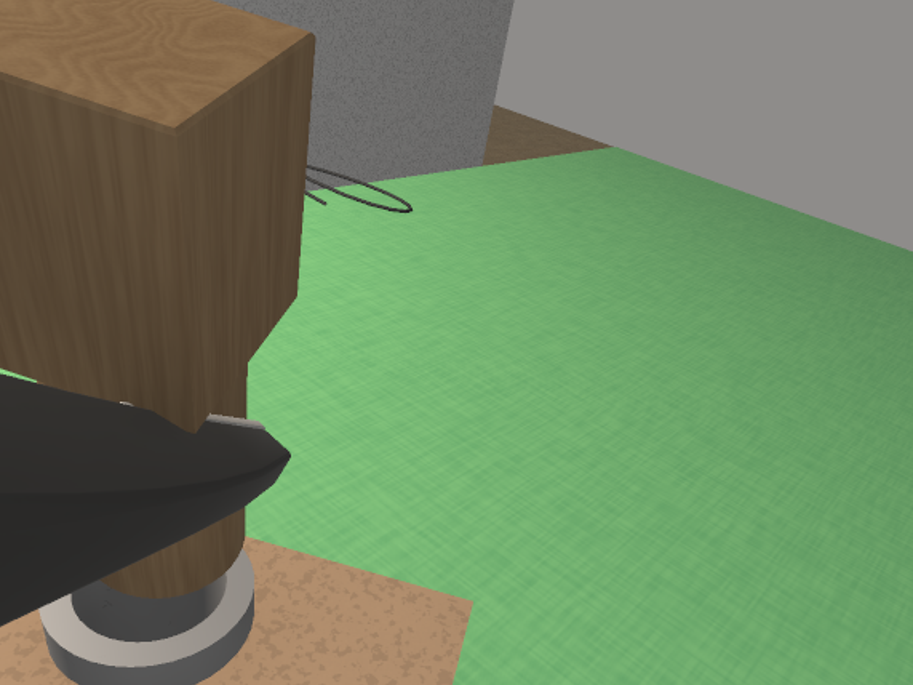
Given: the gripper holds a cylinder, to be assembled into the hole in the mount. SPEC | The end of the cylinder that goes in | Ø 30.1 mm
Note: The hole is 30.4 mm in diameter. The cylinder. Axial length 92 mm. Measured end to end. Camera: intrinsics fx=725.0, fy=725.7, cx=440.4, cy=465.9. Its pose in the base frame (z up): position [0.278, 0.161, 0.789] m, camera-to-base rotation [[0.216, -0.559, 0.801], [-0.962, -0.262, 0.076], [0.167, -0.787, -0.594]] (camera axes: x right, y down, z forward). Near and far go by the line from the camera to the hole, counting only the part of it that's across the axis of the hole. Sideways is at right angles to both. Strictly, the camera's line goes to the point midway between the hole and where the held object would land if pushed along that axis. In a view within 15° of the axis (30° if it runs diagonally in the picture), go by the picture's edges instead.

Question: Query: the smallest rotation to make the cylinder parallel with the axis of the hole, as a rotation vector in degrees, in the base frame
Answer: [-4, 9, 0]
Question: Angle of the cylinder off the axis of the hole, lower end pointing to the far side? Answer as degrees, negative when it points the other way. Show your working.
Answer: If it were straight, the cylinder would be seen about 47° from end-on
It's seen about 37° from end-on
Its upper end leans 47 - 37 = 10° to the near side, so its lower end points to the far side
=> 10
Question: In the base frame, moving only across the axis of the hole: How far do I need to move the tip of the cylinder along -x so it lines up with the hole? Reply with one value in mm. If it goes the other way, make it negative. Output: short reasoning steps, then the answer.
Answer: Move right ≈ -3.6 mm, along [0.54, -0.84, 0.00]
Move to the far side ≈ 2.1 mm, along [0.84, 0.54, 0.00]
x: -3.6 × 0.54 + 2.1 × 0.84 = -0.2 mm
=> 0.2
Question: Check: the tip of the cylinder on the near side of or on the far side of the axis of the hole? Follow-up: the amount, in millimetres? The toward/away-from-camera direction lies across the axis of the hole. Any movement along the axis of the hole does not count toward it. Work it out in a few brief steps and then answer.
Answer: Lower end at (166, 538), hole at (151, 584)
Gap along the axis ≈ 14.7 mm
Pushed straight in, it lands at (170, 589)
Its miss has a component of 7.5 px to the near side
Scale that way ≈ 3.5 px/mm
Offset = 7.5 / 3.5 = 2.1 mm
=> 2.1 mm to the near side
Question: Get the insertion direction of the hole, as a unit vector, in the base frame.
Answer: [0.00, 0.00, -1.00]
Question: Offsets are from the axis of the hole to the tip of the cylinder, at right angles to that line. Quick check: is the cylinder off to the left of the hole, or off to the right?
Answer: It's off to the right.
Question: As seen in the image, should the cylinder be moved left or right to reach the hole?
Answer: Left
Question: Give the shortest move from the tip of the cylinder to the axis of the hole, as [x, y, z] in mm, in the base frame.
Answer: [-0.2, 4.2, 0.0]
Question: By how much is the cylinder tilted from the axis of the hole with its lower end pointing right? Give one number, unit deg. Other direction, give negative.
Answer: 1
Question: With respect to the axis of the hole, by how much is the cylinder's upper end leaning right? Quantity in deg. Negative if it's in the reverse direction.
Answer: -1
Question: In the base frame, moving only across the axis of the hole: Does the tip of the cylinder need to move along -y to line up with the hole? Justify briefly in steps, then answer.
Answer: Move right ≈ -3.6 mm, along [0.54, -0.84, 0.00]
Move to the far side ≈ 2.1 mm, along [0.84, 0.54, 0.00]
y: -3.6 × -0.84 + 2.1 × 0.54 = 4.2 mm
=> No
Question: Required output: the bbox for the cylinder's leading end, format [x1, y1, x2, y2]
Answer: [94, 487, 234, 594]
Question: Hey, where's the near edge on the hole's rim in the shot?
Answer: (155, 640)
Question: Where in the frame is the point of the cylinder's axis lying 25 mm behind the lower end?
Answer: (156, 451)
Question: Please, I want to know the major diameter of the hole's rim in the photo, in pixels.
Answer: 157
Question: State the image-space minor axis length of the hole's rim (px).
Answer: 105
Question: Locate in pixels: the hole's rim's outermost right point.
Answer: (226, 574)
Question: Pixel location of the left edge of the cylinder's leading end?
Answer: (94, 547)
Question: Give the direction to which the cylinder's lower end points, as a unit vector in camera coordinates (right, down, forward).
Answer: [-0.20, 0.67, 0.72]
